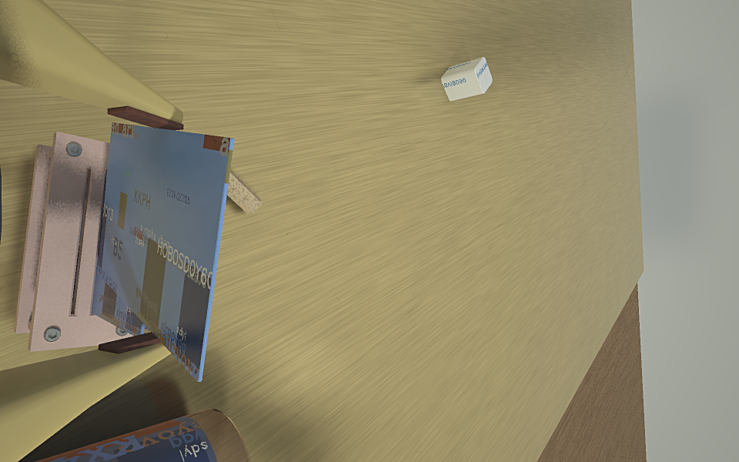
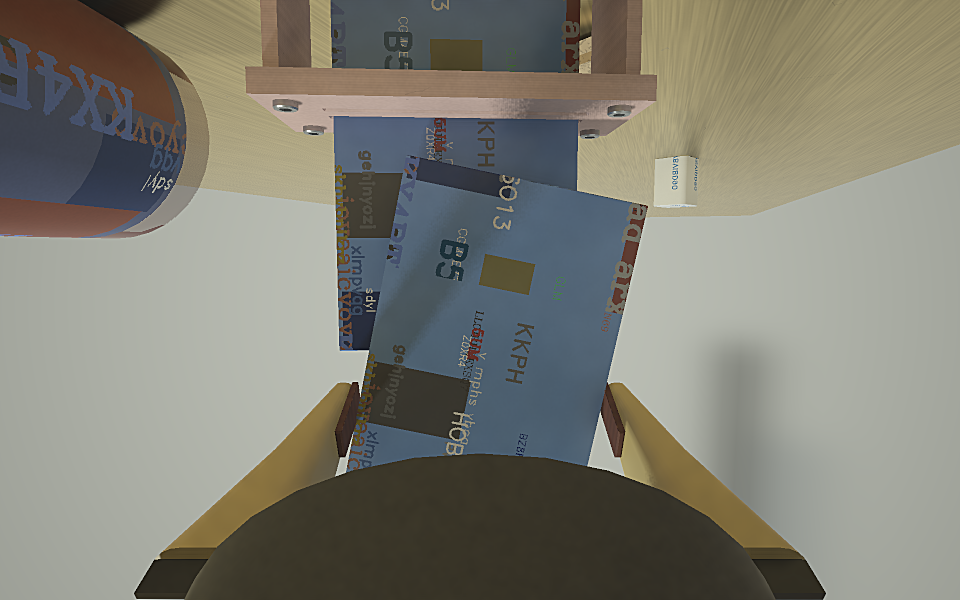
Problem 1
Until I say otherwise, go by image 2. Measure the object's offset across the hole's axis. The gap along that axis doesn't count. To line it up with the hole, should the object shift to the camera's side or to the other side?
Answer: the camera's side
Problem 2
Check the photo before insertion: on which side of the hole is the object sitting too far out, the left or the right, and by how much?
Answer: The right, 14.9 mm
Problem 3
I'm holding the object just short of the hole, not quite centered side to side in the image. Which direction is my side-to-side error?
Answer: Rightward.
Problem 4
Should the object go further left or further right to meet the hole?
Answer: left
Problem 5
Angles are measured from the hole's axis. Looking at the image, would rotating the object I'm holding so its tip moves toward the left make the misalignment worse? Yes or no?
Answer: No
